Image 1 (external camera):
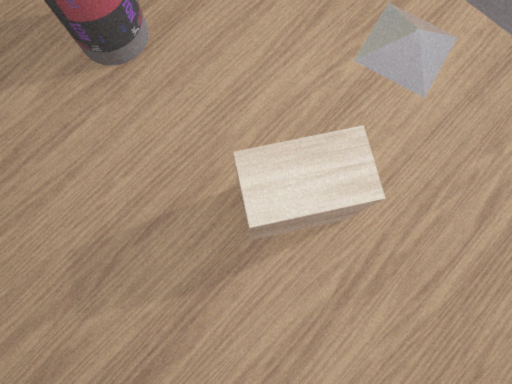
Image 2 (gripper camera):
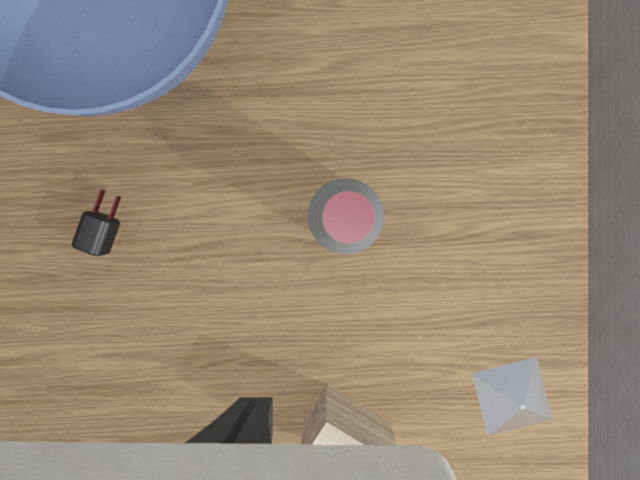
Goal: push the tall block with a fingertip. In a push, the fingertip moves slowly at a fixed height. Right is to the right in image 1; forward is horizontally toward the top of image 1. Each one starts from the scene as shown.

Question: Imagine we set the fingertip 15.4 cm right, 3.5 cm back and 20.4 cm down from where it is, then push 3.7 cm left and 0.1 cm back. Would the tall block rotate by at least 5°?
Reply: Yes.

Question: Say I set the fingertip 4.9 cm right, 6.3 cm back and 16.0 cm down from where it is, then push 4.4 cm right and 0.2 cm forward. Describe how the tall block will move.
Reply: It slides, and turns counterclockwise by about 25° (seen from above).
